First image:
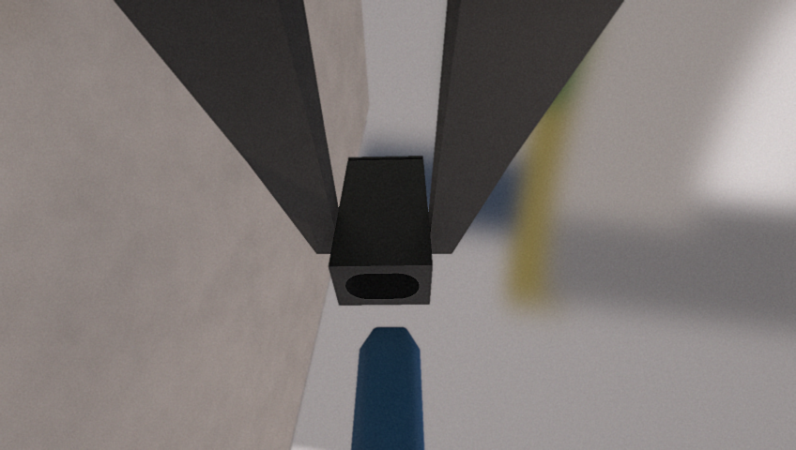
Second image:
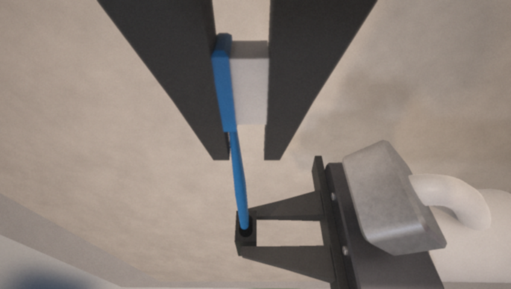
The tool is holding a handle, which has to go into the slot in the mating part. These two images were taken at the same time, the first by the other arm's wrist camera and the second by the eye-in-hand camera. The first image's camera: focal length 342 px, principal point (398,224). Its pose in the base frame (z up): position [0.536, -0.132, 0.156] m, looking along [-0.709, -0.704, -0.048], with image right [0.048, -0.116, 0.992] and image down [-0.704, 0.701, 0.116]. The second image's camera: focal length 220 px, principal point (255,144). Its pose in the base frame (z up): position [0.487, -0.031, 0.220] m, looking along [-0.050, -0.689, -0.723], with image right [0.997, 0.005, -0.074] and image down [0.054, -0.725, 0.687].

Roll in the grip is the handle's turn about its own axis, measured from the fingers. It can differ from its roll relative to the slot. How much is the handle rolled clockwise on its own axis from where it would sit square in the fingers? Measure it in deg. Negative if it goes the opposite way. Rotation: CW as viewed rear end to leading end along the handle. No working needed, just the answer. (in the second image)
0
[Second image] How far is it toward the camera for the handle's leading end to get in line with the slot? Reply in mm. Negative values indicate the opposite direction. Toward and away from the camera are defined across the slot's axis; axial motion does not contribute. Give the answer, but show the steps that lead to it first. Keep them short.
The second image: leading end at (244,222), slot at (246,225)
The first image: leading end at (390,330), slot at (382,286)
Let g be the gap along the axis, d the offset away from the second image's camera, and s the offset to the right in the second image
s ≈ -0.5 mm
In the second image it looks 1.7 mm out along the axis: 0.34 g + 0.94 d = 1.7
In the first image it looks 8.1 mm out along the axis: 0.82 g + 0.12 d - 0.55 s = 8.1
Solving: g = 9.8 mm, d = -1.7 mm
Final answer: -1.7
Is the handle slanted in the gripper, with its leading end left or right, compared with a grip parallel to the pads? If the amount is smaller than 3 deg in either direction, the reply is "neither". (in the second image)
neither
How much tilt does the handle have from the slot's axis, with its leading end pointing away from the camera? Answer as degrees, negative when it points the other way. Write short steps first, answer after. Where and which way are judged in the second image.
If it were straight, the handle would be seen about 21° from end-on
It's seen about 21° from end-on
Its rear end leans 21 - 21 = 0°
Final answer: 0
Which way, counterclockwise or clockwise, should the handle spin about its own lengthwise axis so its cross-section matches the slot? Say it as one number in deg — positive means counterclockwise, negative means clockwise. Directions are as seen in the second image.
0
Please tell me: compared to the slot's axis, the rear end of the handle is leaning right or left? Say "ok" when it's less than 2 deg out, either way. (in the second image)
ok
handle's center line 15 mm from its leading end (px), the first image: (388,417)
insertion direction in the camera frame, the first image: [0.00, -0.71, 0.70]
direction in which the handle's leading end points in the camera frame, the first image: [0.00, -0.71, 0.70]
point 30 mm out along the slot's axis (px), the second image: (244,206)
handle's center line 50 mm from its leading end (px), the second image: (239,182)
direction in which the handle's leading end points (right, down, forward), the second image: [0.01, 0.64, 0.77]
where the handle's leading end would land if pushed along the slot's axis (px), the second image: (245,228)
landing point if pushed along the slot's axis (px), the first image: (390,287)
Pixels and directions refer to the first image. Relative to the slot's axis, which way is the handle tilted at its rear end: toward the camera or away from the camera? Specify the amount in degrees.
0 deg
